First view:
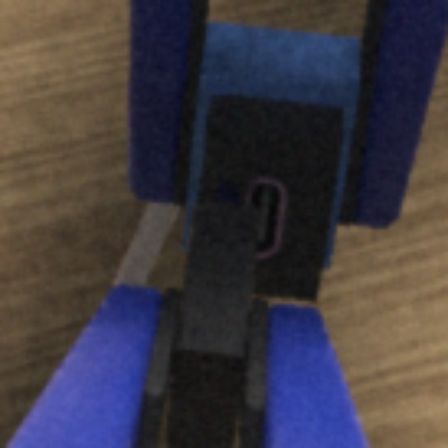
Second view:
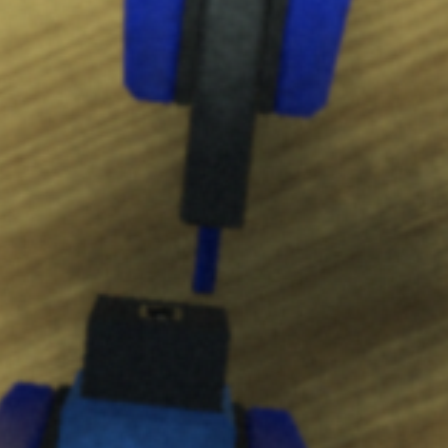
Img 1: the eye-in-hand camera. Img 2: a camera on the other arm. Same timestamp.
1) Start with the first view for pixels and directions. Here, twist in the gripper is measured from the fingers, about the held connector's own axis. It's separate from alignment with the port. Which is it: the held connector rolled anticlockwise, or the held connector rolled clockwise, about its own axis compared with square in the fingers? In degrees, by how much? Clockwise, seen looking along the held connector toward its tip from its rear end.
0°

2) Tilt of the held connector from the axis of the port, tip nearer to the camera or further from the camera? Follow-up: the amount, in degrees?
0°

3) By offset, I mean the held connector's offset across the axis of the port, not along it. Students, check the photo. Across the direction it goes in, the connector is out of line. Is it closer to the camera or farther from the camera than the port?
Closer

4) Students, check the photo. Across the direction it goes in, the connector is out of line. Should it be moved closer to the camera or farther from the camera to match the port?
Farther
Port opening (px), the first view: [263, 218]
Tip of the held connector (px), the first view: [225, 213]
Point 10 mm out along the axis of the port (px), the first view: [259, 268]
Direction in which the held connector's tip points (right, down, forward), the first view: [0.10, -0.55, 0.83]
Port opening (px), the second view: [160, 312]
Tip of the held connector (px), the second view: [202, 289]
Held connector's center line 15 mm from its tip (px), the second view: [218, 143]
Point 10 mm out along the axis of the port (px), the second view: [170, 218]
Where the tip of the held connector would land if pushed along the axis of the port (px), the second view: [199, 319]
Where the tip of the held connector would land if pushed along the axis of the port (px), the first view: [227, 198]
